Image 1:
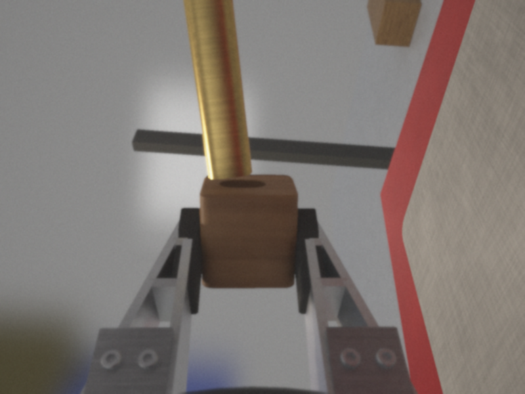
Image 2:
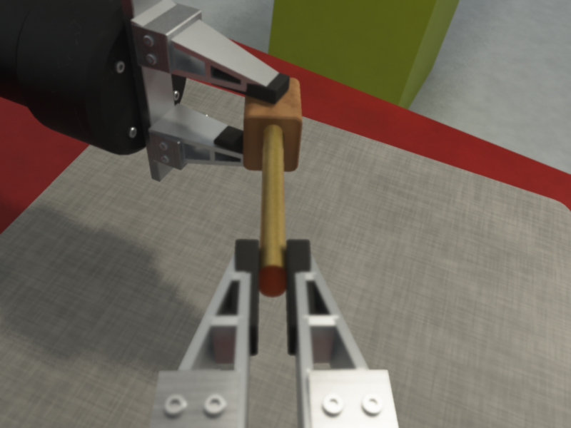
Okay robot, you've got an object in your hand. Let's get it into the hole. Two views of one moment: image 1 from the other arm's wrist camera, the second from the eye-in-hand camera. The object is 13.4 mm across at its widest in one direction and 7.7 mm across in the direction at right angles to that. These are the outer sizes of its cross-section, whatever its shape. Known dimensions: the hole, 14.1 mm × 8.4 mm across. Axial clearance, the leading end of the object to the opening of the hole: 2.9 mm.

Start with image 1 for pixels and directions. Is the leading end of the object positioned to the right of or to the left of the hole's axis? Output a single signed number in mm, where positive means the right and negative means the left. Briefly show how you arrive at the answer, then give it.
Tip at (230, 174), hole at (242, 183)
Gap along the axis ≈ 2.9 mm
Pushed straight in, it lands at (230, 183)
Its miss has a component of 12.3 px to the left
Scale that way ≈ 3.25 px/mm
Offset = 12.3 / 3.25 = 3.8 mm
Answer: -3.8
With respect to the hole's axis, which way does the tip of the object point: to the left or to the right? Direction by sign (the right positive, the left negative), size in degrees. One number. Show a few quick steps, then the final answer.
Tip at (230, 174)
30 mm back along its center line: (217, 73)
If it were straight, that would be at (230, 72)
The difference has a component of 12.4 px to the left
At about 3.53 px/mm, that's 12.4 / 3.53 = 3.5 mm
Its tail end leans asin(3.5 / 30) = 7° that way, so its tip points to the right
Answer: 7
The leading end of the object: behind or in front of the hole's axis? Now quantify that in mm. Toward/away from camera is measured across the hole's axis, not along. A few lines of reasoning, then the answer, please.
Image 1: tip at (230, 174), hole at (242, 183)
Image 2: tip at (272, 139), hole at (273, 142)
Let g be the gap along the axis, d the offset away from image 1's camera, and s the offset to the right in image 1
s ≈ -3.8 mm
In image 1 it looks 2.7 mm out along the axis: 0.96 g + 0.28 d = 2.7
In image 2 it looks 0.0 mm across the axis (right is positive): 1.0 d - 0.03 s = 0.0
Solving: g = 2.8 mm, d = -0.1 mm
Answer: In front, 0.1 mm
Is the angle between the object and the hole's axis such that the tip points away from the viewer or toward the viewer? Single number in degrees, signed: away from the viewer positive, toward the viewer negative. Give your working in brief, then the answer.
If it were straight, the object would be seen about 75° from end-on
It's seen about 75° from end-on
Its tail end leans 75 - 75 = 0°
Answer: 0
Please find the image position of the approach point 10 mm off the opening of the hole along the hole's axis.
(243, 151)
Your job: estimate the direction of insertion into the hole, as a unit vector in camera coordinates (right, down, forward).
[-0.01, 0.95, 0.32]
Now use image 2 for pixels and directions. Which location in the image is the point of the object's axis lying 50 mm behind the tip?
(272, 219)
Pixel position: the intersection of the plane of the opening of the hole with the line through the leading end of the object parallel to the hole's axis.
(272, 135)
